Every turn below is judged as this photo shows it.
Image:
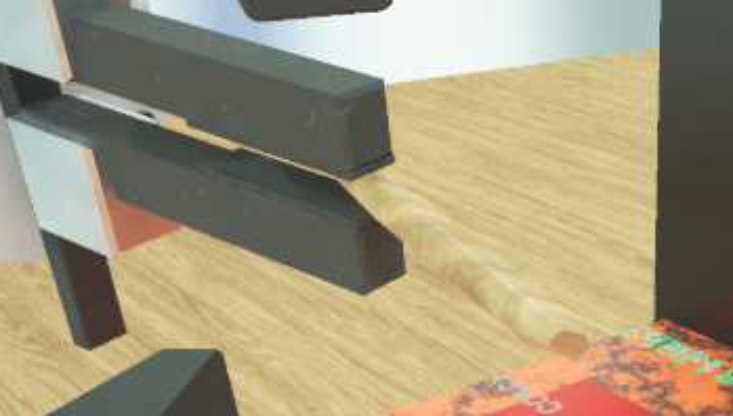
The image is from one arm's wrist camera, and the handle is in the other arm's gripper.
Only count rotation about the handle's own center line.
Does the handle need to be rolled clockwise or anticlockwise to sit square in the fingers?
Anticlockwise
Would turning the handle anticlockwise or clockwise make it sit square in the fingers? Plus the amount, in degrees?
Anticlockwise, 31 degrees
